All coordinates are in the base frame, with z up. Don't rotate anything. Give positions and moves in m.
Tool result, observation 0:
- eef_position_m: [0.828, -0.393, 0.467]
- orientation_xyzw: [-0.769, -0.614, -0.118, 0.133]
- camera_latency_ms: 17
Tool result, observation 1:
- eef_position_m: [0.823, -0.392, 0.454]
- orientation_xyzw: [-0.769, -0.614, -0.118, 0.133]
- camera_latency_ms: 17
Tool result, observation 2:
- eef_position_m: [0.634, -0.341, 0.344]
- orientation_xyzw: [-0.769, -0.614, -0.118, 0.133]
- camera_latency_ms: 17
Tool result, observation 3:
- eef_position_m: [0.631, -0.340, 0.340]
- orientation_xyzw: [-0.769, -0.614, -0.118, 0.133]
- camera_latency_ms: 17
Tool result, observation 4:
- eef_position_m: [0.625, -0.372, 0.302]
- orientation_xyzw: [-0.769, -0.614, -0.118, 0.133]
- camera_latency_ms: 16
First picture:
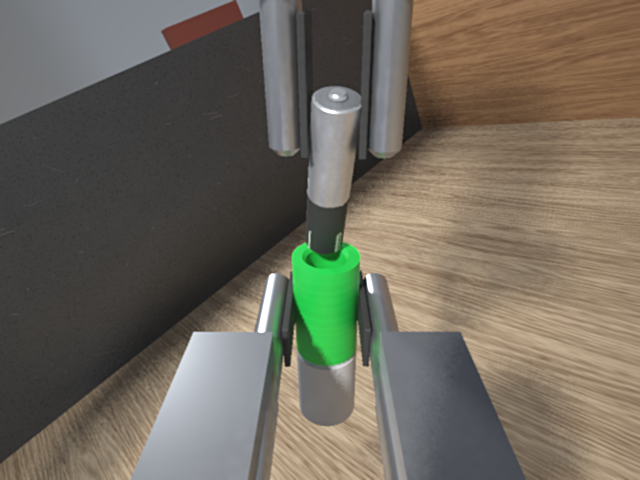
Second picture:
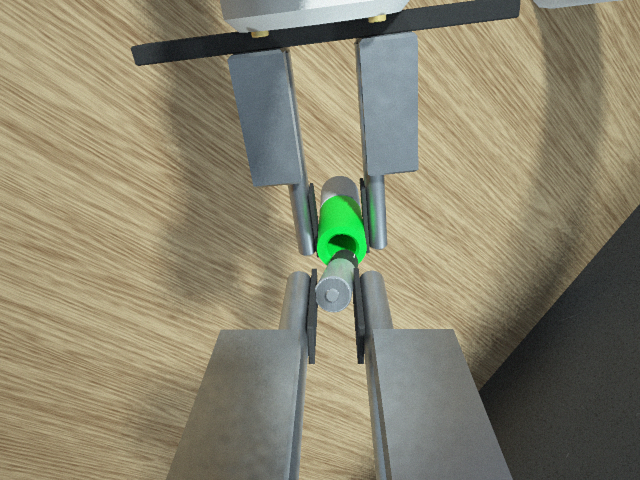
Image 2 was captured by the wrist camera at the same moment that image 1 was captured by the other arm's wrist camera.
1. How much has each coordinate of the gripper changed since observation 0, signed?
[-0.203, 0.021, -0.165]
